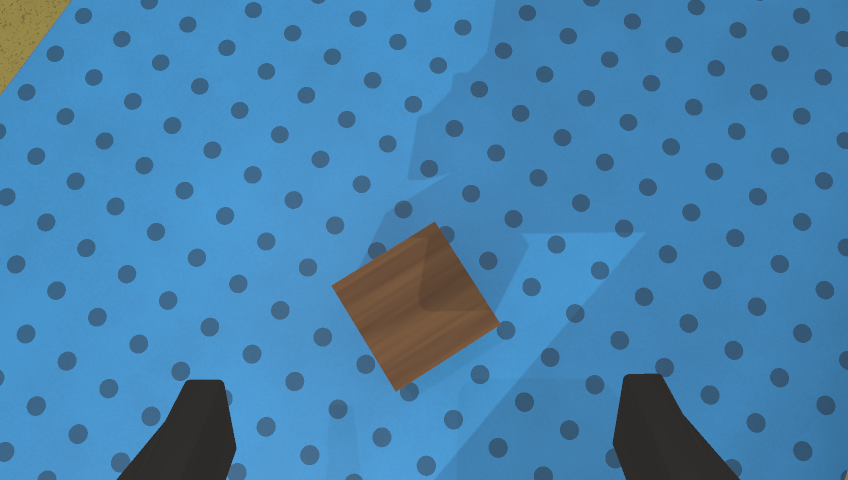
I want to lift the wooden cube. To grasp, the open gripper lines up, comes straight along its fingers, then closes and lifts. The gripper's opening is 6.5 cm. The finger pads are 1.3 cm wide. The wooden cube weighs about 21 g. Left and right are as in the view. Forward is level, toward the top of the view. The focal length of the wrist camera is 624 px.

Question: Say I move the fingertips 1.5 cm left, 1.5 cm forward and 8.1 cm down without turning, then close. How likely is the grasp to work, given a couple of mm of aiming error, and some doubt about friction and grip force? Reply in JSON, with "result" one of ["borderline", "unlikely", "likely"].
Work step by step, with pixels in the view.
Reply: Open fingertips: (265, 328) and (482, 326)
Their height above the table: 1.0 cm
Way in: a finger hits the wooden cube at (489, 328).
Answer: {"result": "unlikely"}

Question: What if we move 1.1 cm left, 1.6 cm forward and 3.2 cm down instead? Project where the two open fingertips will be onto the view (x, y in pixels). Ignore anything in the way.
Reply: (228, 320) and (519, 316)

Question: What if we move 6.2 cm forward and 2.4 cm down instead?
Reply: (277, 113) and (570, 109)
